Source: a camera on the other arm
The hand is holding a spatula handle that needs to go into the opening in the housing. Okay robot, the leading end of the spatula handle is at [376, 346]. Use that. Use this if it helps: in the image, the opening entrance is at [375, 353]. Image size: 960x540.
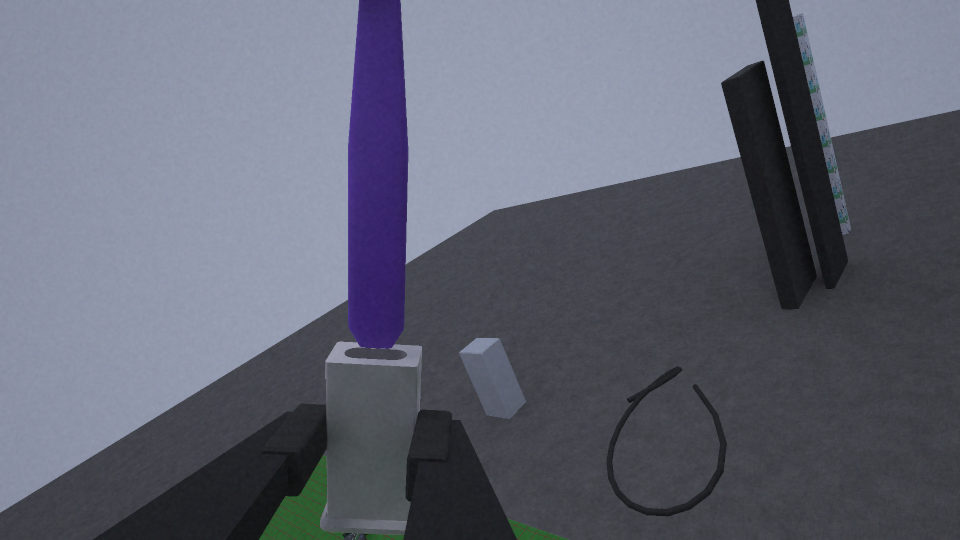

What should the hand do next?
It's lined up and straight, so push it straight in.

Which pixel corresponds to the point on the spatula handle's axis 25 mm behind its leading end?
[377, 226]

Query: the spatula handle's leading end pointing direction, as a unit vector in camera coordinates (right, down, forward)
[-0.06, 0.96, 0.26]

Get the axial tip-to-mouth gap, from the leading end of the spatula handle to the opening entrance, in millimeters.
2

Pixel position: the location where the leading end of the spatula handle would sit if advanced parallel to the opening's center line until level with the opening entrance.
[375, 353]
